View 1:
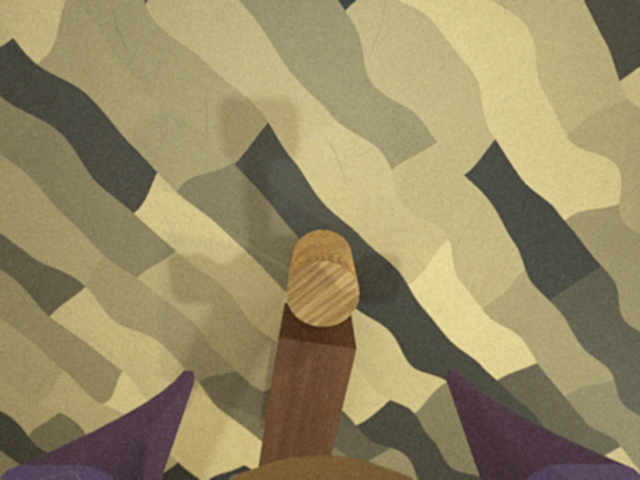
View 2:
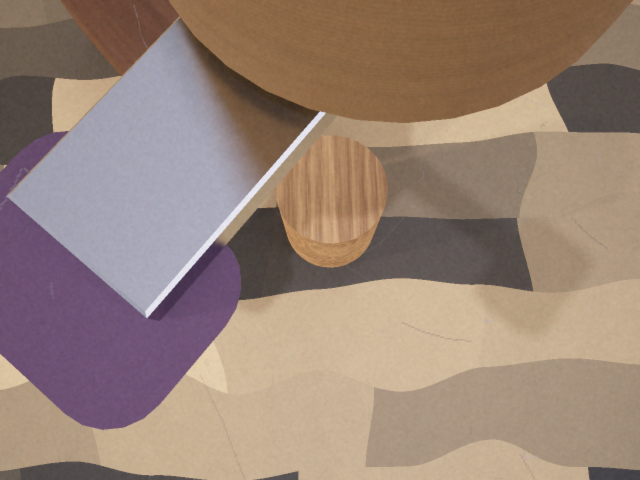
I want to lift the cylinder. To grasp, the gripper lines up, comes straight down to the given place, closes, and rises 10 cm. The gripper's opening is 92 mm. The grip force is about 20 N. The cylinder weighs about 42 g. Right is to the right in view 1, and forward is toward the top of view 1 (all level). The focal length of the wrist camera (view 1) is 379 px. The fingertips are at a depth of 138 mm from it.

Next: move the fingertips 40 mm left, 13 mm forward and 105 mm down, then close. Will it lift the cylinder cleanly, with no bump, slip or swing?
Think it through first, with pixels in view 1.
Open fingertips: [179, 244] and [329, 244]
Their height above the table: 24 mm
Way in: a finger hits the cylinder at [334, 267].
Answer: No.
